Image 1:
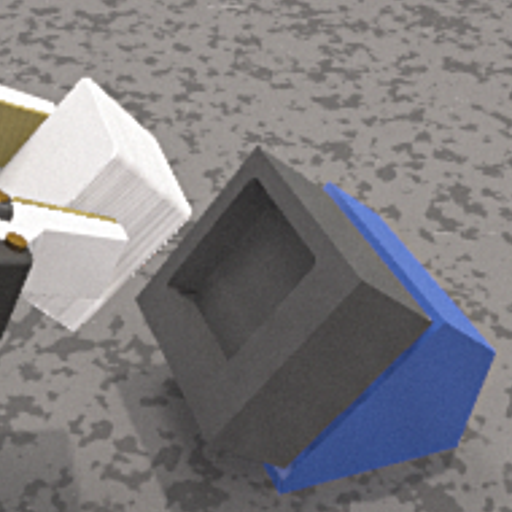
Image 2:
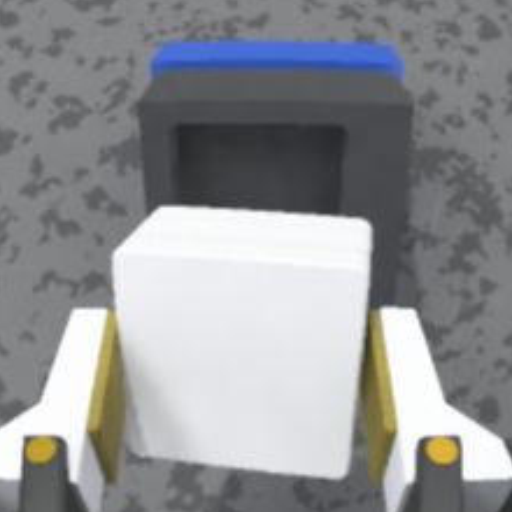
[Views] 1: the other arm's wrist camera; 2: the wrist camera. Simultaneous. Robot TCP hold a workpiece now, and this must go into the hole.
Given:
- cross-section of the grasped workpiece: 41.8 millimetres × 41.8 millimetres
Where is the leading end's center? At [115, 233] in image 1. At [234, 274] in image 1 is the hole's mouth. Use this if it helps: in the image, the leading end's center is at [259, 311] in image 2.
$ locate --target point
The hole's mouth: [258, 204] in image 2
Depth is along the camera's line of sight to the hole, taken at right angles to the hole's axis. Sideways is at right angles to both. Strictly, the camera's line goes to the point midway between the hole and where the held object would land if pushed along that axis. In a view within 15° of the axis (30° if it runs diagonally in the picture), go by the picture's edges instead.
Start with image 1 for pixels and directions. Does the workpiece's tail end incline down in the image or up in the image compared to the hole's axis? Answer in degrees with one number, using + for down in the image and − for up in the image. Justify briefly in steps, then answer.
Leading end at [115, 233]
20 mm back along its center line: [56, 186]
If it were straight, that would be at [51, 201]
The difference has a component of 15.1 px up in the image
At about 4.25 px/mm, that's 15.1 / 4.25 = 3.6 mm
Its tail end leans asin(3.6 / 20) = 10° that way, so its leading end points down in the image
Answer: -10
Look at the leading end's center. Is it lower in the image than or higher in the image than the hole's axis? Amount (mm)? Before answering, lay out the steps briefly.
Leading end at [115, 233], hole at [234, 274]
Gap along the axis ≈ 41.8 mm
Pushed straight in, it lands at [226, 289]
Its miss has a component of 16.9 px down in the image
Scale that way ≈ 3.59 px/mm
Offset = 16.9 / 3.59 = 4.7 mm
Answer: Lower, 4.7 mm
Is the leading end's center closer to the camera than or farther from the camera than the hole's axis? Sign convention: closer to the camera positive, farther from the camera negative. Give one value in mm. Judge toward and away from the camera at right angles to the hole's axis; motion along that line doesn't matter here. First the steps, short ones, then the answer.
Image 1: leading end at [115, 233], hole at [234, 274]
Image 2: leading end at [259, 311], hole at [258, 204]
Let g be the gap along the axis, d the offset away from image 1's camera, and s the offset downward in image 1
s ≈ 4.7 mm
In image 1 it looks 31.9 mm out along the axis: 0.76 g + 0.65 d - 0.01 s = 31.9
In image 2 it looks 1.9 mm across the axis (right is positive): -0.9 d + 0.43 s = 1.9
Solving: g = 41.9 mm, d = 0.1 mm
Answer: -0.1
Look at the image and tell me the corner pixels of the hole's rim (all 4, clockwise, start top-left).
[254, 174], [318, 261], [214, 376], [164, 284]
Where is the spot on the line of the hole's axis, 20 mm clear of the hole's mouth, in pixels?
[184, 248]
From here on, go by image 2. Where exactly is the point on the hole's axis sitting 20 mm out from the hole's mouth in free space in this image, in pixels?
[255, 241]
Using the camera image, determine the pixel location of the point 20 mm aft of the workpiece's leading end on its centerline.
[240, 358]
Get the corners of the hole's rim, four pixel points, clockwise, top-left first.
[168, 124], [348, 125], [339, 280], [178, 278]
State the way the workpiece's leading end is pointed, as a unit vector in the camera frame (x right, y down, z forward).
[0.17, -0.46, 0.87]
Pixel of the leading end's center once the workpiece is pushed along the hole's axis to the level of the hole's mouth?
[264, 221]
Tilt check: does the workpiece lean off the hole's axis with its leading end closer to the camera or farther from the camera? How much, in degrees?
Farther, 8°
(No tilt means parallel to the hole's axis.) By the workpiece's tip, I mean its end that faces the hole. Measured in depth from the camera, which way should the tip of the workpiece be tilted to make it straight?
Toward the camera
